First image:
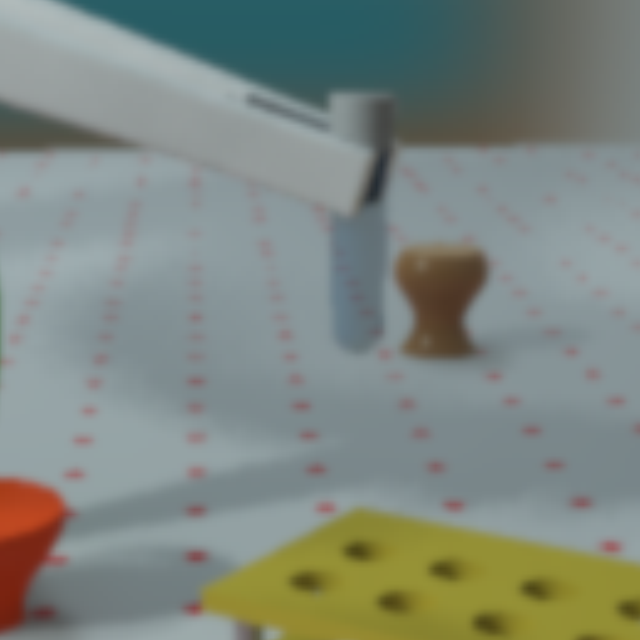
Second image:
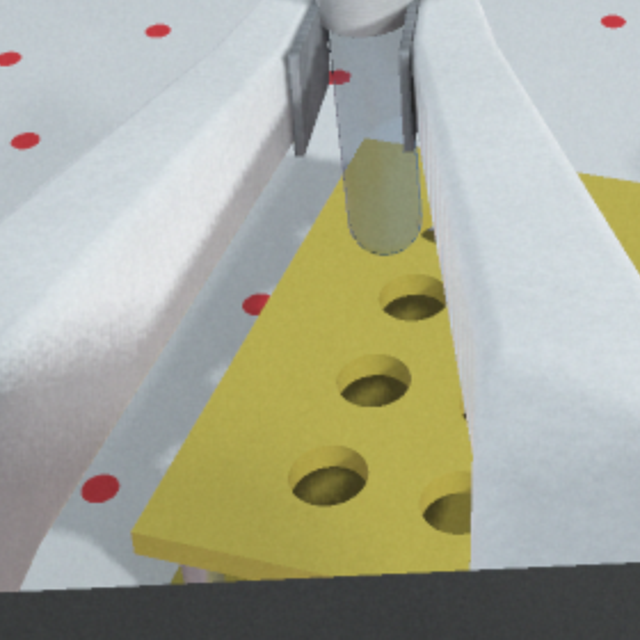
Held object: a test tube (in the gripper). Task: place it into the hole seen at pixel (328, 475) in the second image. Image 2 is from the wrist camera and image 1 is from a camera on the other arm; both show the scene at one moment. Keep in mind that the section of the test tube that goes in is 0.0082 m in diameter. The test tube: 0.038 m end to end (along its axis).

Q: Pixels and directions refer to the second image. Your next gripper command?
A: Shift the test tube 8.6 mm left and 1.4 mm farther from the camera. Then slide it straight in.
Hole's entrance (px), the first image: [369, 551]
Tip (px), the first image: [357, 352]
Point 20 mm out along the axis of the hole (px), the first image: [371, 438]
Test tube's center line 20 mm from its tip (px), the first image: [360, 222]
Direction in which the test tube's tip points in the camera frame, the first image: [-0.01, 0.92, 0.40]
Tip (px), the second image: [387, 246]
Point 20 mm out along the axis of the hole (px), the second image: [318, 354]
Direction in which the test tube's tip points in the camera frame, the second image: [0.02, 0.85, 0.53]
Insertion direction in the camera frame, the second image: [-0.01, 0.85, 0.53]
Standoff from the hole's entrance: 36.5 mm
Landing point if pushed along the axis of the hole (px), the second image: [399, 476]
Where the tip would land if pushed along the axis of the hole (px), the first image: [354, 568]

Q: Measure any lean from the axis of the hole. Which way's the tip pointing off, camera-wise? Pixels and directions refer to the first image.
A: Toward the camera.

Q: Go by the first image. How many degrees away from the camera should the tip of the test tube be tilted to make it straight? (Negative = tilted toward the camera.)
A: 2°

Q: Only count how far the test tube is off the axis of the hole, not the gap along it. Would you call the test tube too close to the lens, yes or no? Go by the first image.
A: Yes
